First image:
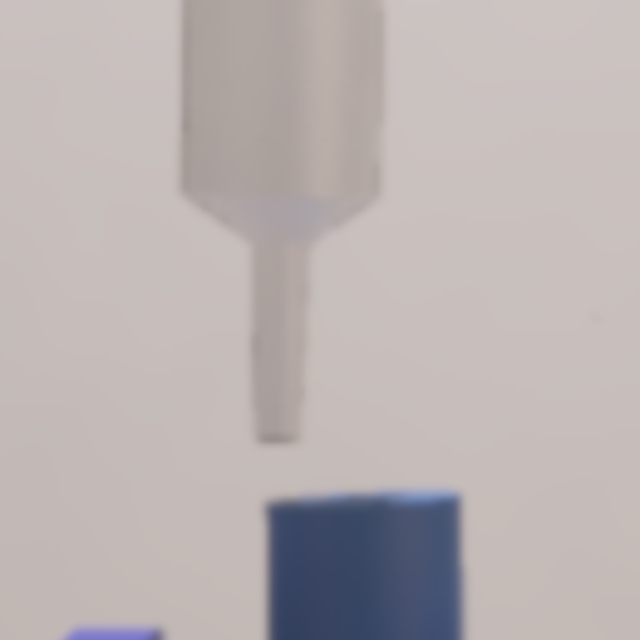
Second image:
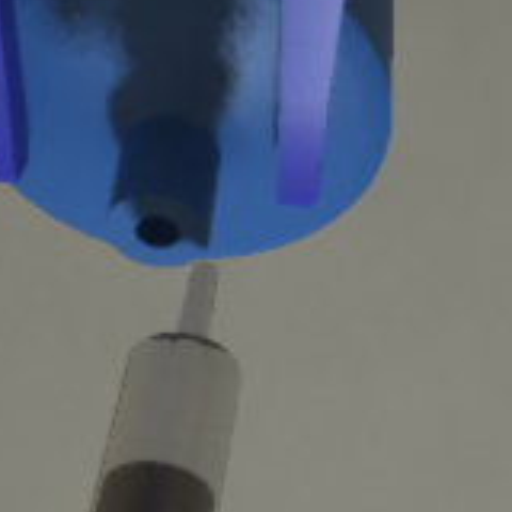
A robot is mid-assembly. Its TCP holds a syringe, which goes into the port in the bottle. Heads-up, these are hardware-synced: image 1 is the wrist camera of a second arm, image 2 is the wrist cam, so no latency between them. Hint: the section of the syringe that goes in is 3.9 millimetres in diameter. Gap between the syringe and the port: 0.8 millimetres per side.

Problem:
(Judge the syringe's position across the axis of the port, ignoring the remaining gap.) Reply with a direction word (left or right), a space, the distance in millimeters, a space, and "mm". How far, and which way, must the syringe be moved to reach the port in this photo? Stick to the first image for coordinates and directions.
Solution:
right 5.3 mm
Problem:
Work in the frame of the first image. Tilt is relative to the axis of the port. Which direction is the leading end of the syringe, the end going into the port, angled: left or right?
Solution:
left
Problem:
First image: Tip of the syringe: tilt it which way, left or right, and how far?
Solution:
2° to the right
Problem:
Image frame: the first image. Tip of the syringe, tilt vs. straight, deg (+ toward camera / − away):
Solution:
-3°
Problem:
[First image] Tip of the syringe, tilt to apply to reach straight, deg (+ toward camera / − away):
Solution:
3°
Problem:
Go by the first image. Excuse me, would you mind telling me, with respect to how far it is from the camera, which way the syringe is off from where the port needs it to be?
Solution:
Too far from the camera
